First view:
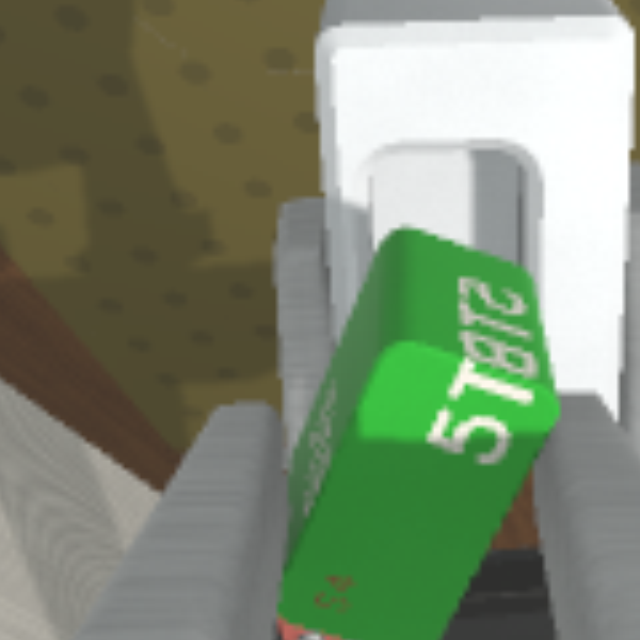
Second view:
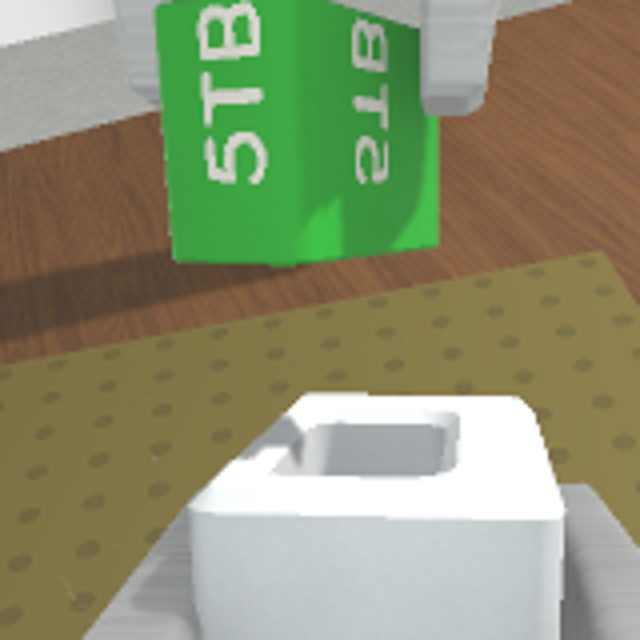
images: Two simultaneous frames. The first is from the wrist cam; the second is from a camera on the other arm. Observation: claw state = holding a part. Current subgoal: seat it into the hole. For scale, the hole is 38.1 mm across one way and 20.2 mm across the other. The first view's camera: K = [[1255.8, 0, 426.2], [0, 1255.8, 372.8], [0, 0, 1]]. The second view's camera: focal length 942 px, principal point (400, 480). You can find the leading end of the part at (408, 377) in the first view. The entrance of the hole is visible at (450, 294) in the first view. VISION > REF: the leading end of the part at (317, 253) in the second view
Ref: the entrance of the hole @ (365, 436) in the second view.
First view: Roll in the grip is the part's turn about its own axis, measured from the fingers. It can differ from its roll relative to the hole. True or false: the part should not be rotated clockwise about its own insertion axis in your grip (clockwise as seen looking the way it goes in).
True
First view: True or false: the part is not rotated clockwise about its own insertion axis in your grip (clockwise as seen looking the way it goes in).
False
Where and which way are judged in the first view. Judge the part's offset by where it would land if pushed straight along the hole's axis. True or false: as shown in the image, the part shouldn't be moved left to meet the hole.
True
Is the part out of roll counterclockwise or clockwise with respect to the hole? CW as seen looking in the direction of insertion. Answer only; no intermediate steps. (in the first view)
Clockwise
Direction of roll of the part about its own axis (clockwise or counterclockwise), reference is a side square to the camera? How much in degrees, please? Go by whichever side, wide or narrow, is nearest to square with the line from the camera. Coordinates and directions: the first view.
22° clockwise
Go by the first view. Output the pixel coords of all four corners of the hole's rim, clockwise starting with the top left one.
(366, 158), (527, 153), (525, 416), (380, 421)
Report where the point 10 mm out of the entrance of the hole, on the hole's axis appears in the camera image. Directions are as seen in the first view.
(453, 328)
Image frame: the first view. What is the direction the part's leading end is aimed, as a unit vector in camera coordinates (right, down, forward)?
[-0.02, -0.51, 0.86]
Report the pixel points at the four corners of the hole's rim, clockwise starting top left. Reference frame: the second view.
(312, 409), (448, 411), (437, 474), (254, 470)
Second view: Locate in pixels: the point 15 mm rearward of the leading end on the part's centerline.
(312, 124)
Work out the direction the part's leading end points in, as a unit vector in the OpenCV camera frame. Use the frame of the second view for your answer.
[0.01, 0.96, 0.29]
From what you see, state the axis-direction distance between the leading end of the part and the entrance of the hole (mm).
22.9
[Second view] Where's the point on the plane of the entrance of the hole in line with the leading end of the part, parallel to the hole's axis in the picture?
(321, 435)
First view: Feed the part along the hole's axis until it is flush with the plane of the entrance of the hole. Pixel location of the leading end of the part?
(406, 295)
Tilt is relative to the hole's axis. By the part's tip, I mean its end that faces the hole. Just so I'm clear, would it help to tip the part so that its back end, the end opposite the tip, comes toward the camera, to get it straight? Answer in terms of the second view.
No
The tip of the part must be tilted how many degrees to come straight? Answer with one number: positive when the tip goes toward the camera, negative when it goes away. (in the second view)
+3°
